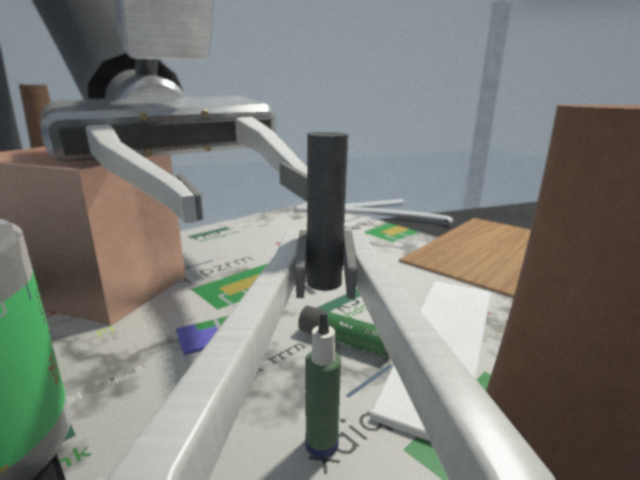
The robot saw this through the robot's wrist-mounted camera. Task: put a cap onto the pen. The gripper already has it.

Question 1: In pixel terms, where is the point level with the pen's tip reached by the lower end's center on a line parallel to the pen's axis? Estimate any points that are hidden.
(323, 312)
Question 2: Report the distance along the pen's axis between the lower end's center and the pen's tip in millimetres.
11 mm
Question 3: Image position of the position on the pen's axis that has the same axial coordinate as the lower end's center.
(324, 283)
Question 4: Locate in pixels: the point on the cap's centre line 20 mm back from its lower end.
(325, 222)
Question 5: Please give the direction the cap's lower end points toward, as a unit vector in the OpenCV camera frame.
[-0.02, 0.93, 0.36]
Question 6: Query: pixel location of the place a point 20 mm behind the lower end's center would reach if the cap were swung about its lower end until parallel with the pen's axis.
(325, 222)
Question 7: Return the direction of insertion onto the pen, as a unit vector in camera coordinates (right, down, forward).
[-0.01, 0.94, 0.35]
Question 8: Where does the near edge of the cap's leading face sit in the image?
(324, 291)
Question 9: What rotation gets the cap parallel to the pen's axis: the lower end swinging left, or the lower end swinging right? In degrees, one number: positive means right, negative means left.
0
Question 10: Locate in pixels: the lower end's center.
(324, 283)
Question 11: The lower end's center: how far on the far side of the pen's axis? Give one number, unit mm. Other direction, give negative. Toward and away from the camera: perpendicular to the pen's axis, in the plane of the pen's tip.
0
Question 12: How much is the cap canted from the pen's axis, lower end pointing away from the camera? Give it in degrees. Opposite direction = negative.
0
